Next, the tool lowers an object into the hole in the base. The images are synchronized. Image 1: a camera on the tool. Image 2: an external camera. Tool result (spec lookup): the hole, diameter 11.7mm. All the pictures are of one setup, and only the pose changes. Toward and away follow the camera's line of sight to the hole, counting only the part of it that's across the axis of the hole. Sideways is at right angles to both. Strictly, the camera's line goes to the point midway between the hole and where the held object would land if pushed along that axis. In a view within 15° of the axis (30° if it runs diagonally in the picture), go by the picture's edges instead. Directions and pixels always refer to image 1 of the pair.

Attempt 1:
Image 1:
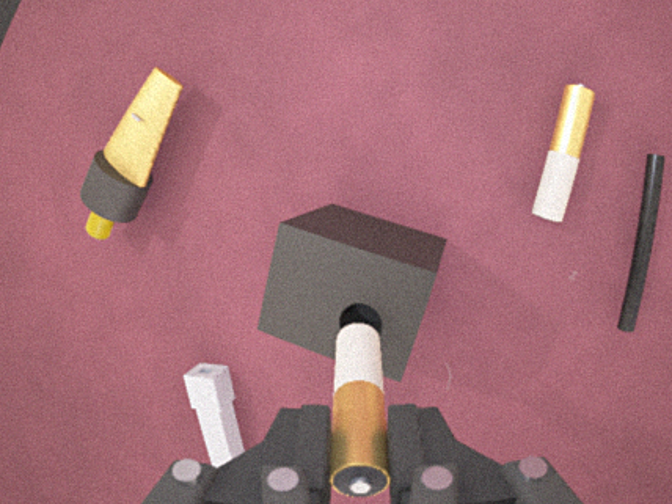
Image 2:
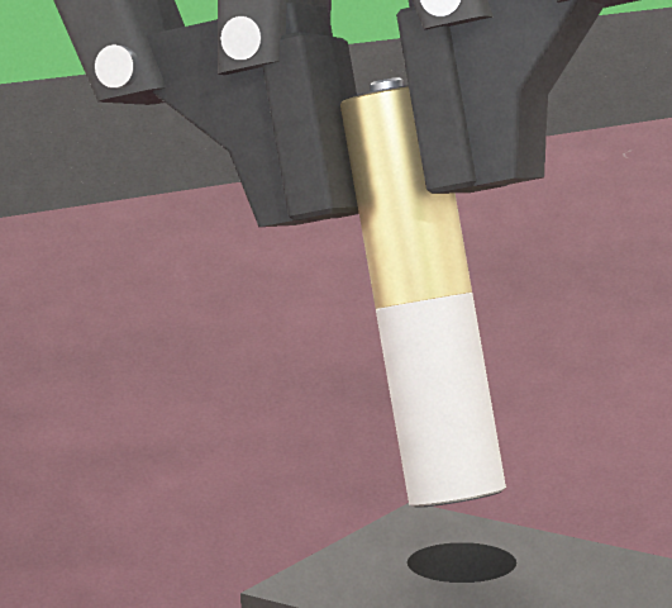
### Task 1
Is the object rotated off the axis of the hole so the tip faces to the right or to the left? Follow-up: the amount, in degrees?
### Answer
left, 18.0°
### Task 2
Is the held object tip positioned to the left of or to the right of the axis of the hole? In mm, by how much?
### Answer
right, 2 mm
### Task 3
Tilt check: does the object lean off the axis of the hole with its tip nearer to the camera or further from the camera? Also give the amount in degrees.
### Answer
nearer, 3.4°
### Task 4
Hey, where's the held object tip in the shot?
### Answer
x=358, y=340

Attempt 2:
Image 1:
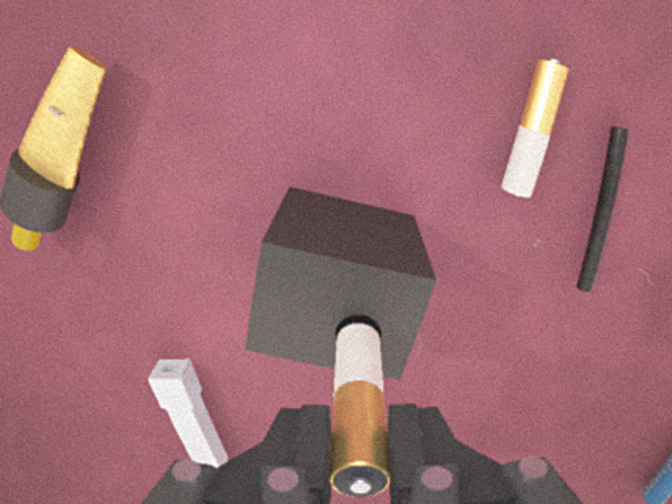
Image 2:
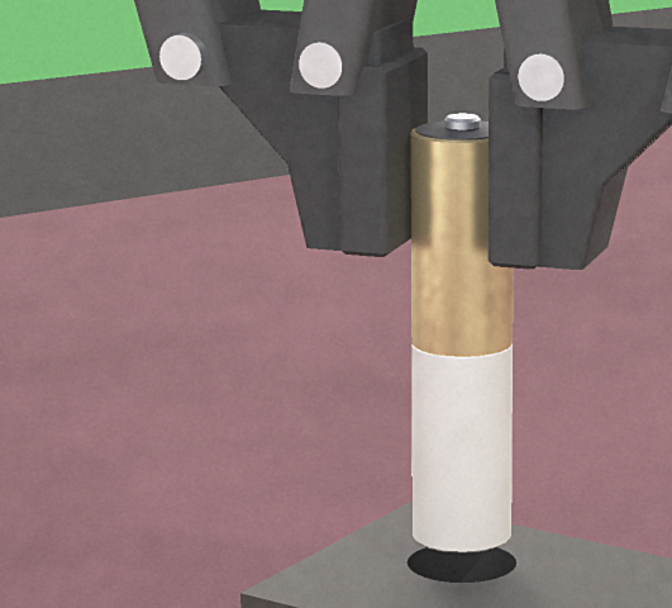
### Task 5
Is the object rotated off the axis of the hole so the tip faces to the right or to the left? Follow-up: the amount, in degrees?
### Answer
0.0°
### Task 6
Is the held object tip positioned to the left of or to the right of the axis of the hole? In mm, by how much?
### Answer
0 mm
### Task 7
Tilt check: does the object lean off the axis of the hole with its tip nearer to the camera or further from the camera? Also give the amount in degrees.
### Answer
0.0°
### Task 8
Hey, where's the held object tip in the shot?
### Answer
x=358, y=340

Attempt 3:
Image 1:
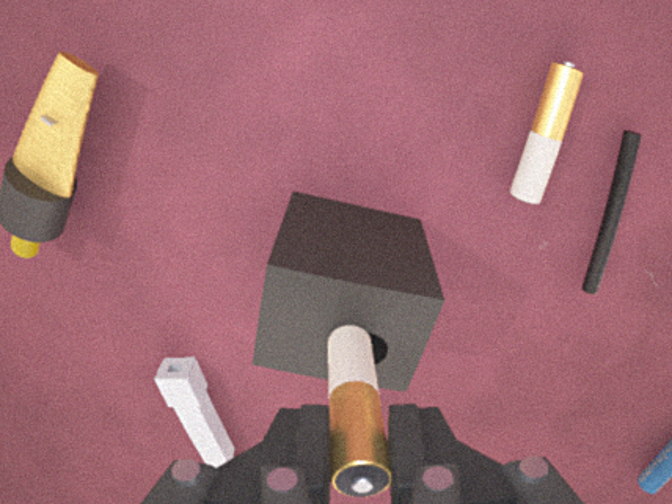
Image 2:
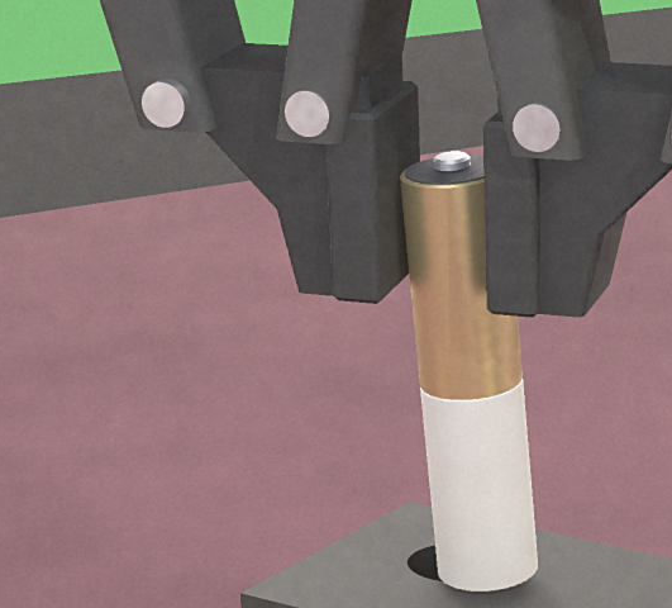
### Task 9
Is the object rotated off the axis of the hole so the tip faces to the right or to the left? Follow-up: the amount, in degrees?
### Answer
left, 3.3°
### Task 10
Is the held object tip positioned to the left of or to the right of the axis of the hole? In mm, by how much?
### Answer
left, 4 mm
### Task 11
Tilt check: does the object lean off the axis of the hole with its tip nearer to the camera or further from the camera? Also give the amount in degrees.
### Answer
further, 5.5°
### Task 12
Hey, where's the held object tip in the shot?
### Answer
x=349, y=342

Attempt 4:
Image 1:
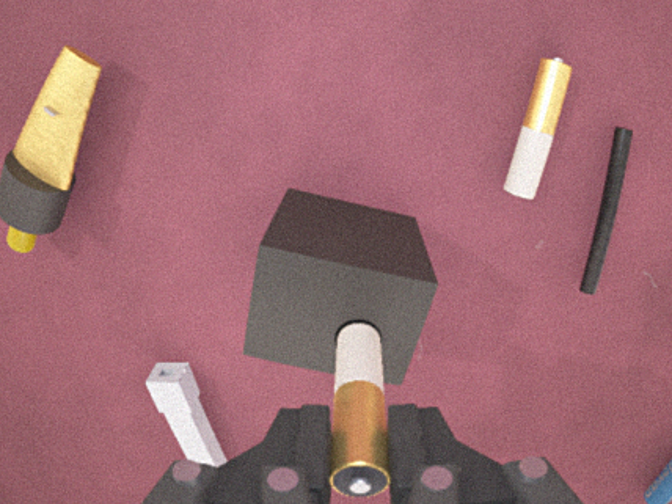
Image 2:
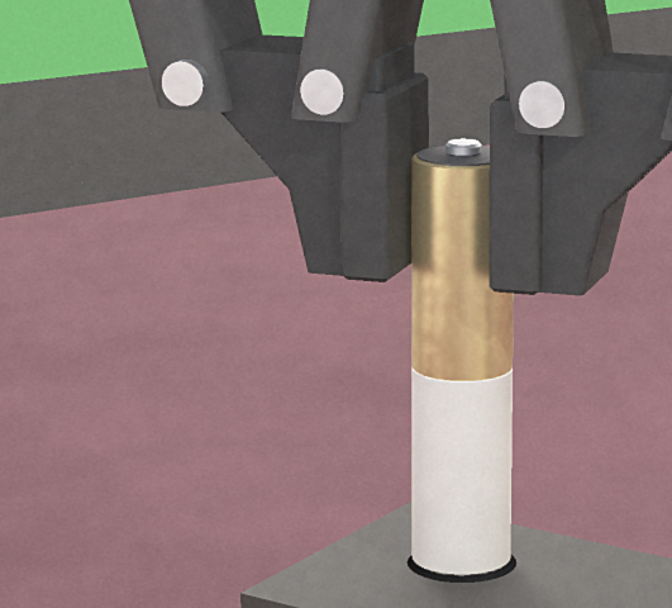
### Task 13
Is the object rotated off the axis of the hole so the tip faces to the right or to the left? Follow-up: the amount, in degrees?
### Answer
right, 0.2°
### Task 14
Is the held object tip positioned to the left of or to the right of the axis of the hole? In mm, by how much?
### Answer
0 mm
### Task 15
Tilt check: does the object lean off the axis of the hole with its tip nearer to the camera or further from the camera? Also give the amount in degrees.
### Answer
0.0°
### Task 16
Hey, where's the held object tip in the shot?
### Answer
x=358, y=340

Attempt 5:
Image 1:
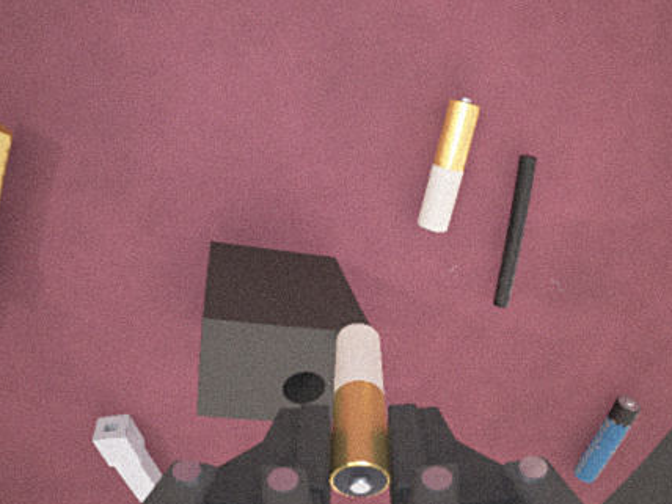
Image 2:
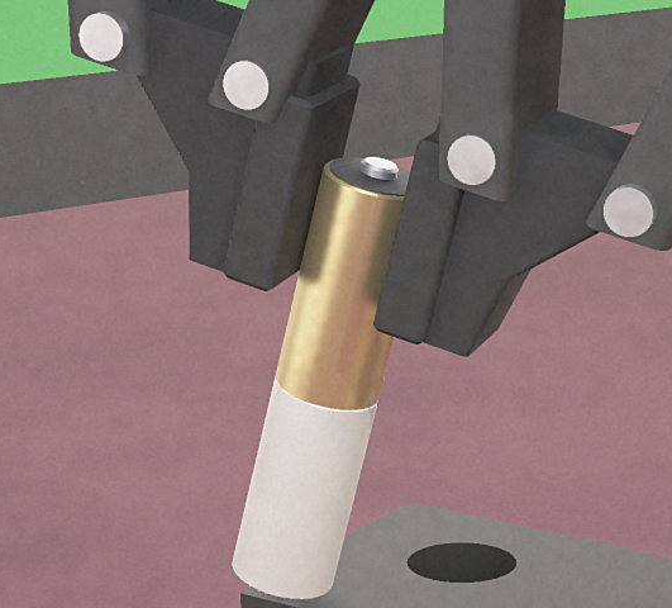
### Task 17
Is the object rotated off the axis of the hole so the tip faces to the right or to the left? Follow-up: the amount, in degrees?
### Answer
right, 14.0°
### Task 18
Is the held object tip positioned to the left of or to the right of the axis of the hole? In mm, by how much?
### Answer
right, 17 mm
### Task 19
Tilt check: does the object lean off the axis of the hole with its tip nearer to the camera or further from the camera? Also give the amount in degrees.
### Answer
further, 3.8°
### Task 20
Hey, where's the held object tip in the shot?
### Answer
x=358, y=340

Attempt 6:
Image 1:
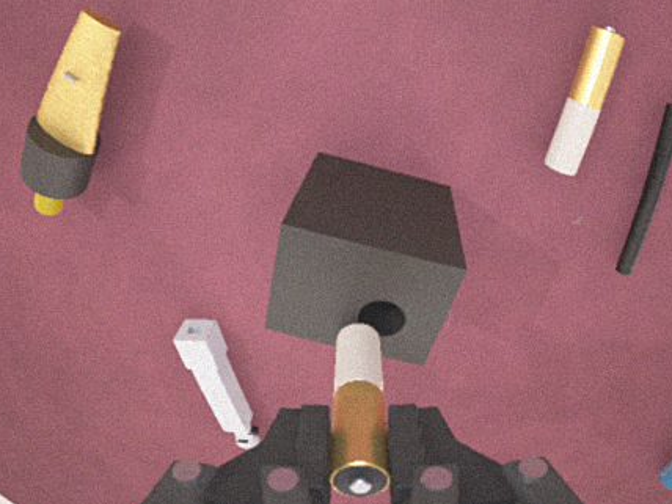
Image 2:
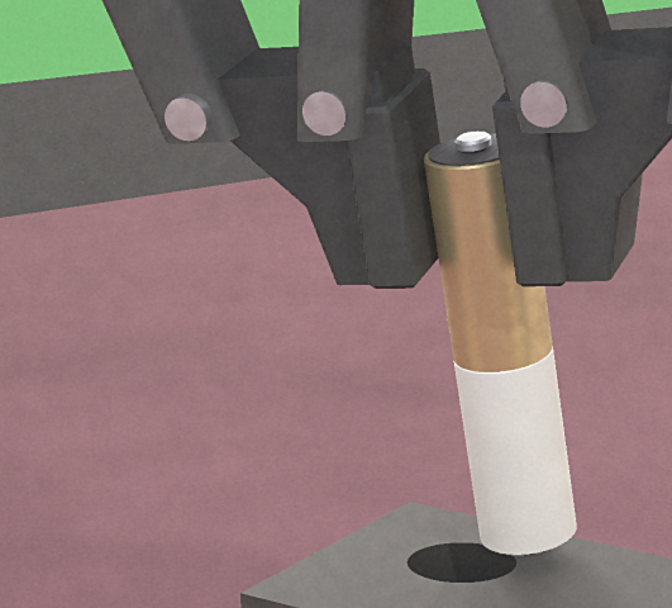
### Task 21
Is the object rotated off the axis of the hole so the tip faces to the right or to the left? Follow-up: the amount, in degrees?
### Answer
left, 5.0°
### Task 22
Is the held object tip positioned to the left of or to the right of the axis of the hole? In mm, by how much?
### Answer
left, 5 mm
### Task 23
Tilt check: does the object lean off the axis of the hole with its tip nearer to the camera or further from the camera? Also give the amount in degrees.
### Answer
further, 8.5°
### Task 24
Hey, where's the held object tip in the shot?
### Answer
x=358, y=340
